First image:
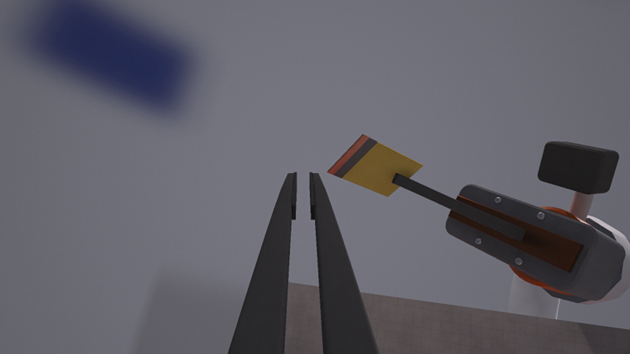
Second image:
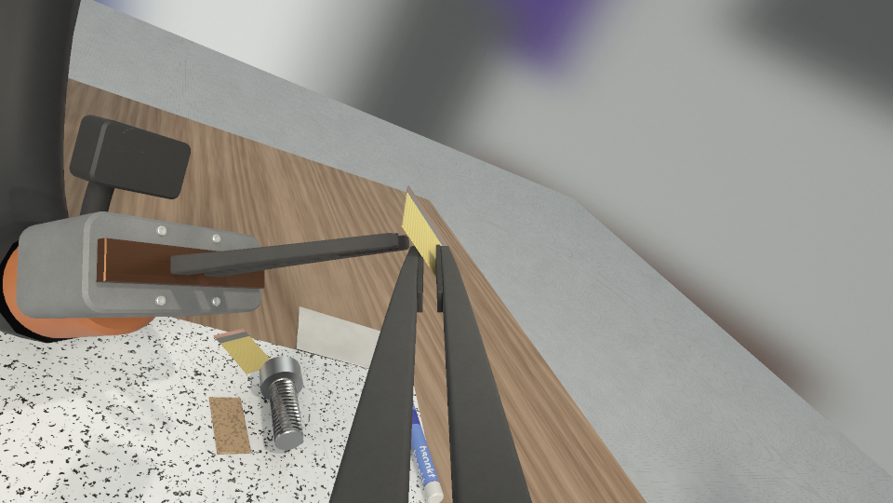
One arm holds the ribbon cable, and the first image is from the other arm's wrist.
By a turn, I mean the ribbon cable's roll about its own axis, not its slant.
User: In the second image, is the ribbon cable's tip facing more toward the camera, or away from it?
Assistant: away

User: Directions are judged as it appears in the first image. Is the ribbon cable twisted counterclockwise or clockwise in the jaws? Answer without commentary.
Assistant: clockwise

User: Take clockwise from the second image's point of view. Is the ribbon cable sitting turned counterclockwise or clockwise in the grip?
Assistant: counterclockwise

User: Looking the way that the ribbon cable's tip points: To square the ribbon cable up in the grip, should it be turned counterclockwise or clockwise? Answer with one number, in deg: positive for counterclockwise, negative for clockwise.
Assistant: -32

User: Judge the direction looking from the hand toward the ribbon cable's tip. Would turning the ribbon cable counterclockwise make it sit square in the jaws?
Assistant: no
